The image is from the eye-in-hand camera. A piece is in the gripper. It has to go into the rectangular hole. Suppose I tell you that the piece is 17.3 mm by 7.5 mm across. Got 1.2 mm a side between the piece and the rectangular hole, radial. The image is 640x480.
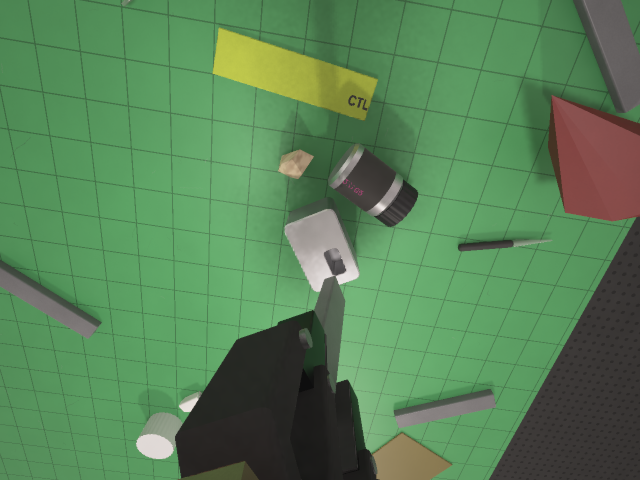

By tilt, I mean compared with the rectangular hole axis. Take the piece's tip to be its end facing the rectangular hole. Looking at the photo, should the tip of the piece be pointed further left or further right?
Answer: It should be pointed further left.
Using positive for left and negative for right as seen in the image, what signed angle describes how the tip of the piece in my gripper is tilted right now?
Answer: -5°
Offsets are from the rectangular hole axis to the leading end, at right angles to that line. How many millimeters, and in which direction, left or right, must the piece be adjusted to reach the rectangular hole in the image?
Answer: 1.1 mm, right
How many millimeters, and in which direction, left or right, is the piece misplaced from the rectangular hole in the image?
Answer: 1.1 mm, left
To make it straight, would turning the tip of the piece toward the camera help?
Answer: Yes
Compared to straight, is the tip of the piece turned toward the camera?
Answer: No
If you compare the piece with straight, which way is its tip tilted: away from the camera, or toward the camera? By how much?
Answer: Away from the camera, 11 degrees
